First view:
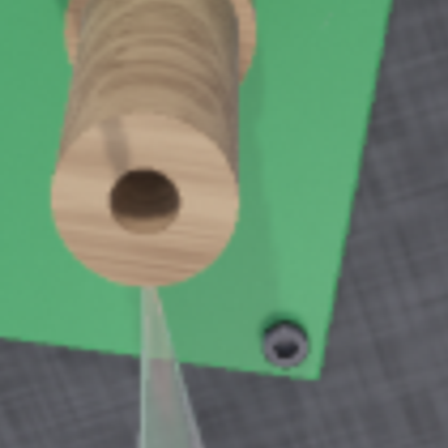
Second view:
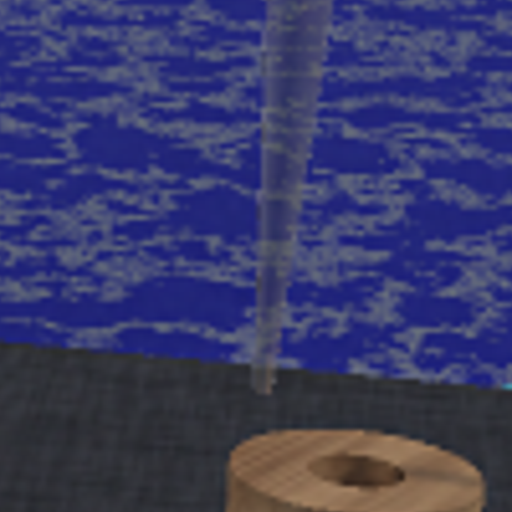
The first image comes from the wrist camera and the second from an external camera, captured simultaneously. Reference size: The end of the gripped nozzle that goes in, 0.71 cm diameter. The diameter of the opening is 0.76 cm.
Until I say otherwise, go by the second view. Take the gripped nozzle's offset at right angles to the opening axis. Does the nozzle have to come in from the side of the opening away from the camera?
Yes
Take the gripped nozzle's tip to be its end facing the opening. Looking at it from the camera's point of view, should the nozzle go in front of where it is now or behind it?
front
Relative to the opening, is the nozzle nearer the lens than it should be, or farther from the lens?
Farther
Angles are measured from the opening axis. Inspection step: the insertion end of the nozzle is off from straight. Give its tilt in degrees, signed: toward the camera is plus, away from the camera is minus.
-6°
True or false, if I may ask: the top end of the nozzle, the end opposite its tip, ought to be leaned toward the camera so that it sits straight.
False
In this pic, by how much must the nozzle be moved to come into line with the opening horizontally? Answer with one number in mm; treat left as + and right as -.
-7.6 mm
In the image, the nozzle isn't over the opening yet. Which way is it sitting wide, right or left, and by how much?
Left, 7.6 mm
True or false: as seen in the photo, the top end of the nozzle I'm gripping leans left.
False
